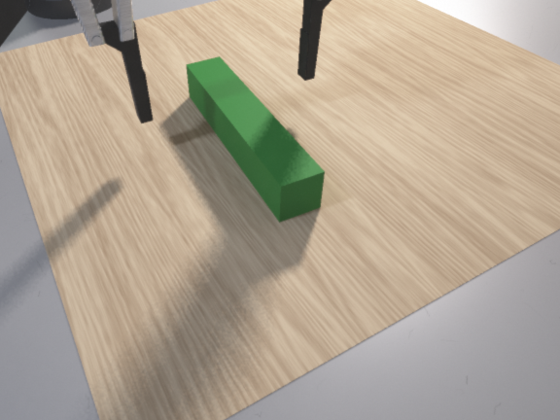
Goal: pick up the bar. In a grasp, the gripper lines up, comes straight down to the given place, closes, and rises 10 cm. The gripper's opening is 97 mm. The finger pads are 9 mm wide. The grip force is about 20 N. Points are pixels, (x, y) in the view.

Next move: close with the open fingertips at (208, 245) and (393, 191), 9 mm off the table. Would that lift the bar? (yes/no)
no
